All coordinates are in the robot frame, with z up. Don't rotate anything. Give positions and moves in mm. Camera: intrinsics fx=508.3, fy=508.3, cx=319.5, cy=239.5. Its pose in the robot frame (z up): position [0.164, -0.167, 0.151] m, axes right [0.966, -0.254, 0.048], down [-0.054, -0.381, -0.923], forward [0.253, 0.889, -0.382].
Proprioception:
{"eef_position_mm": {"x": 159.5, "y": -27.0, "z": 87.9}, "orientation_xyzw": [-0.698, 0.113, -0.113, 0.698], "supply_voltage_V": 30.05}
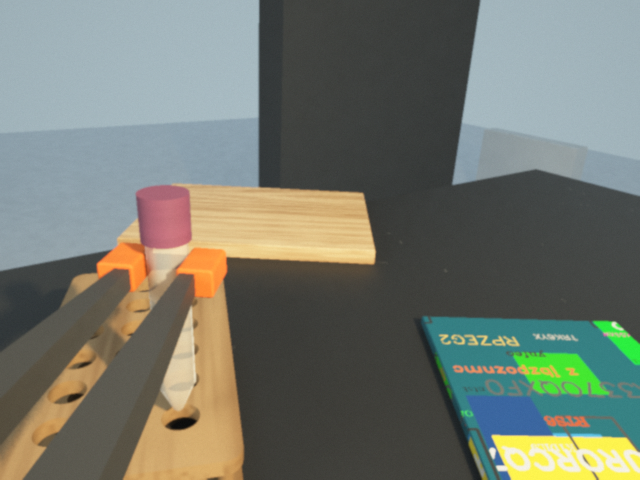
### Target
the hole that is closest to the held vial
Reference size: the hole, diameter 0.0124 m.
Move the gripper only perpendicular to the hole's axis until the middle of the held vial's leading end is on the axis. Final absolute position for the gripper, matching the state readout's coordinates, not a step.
{"x": 159.9, "y": -25.6, "z": 87.9}
